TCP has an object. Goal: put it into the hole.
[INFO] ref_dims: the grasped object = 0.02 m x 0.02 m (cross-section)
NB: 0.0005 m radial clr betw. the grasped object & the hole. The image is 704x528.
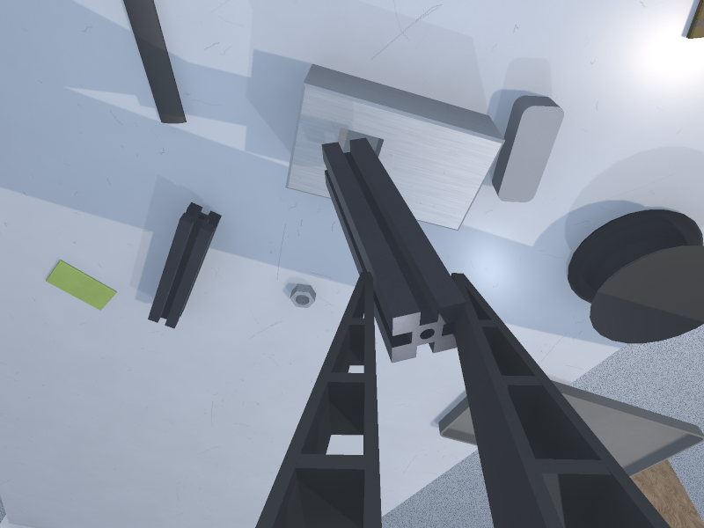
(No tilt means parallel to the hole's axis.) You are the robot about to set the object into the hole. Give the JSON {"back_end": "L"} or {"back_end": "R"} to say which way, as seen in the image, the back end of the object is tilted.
{"back_end": "R"}
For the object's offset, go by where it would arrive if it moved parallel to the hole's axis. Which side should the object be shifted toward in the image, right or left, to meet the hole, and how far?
Right, 5 mm
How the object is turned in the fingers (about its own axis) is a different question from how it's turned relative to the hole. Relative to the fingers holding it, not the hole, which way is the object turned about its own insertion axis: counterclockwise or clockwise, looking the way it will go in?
Counterclockwise
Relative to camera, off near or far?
Near
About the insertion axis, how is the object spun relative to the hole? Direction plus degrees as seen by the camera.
CCW 18°
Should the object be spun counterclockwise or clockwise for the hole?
Clockwise
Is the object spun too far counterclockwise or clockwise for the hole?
Counterclockwise
